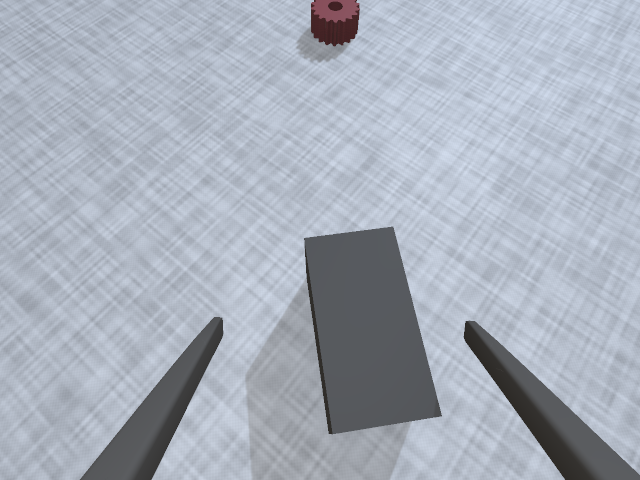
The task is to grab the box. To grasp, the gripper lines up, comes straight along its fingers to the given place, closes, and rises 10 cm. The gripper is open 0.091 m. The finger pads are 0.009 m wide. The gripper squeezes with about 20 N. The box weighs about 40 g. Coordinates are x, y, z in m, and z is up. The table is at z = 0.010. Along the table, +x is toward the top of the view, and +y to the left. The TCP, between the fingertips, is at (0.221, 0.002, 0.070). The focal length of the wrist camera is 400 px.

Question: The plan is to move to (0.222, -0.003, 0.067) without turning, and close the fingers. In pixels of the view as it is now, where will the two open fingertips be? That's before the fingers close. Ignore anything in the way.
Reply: (239, 325) and (476, 328)

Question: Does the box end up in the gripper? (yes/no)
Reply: no

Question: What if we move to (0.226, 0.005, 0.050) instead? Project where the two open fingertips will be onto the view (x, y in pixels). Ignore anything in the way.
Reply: (227, 325) and (440, 328)

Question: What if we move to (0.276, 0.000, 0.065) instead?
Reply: (243, 207) and (446, 210)

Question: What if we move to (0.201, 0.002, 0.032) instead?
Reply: (236, 392) and (442, 394)

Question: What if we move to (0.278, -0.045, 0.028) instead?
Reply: (340, 238) and (510, 241)

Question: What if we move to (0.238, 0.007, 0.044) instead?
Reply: (228, 303) and (428, 306)

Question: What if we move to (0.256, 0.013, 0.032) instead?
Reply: (223, 274) and (405, 276)

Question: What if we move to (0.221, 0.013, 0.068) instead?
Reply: (194, 327) and (433, 330)

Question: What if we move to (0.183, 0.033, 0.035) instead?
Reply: (155, 437) and (375, 440)
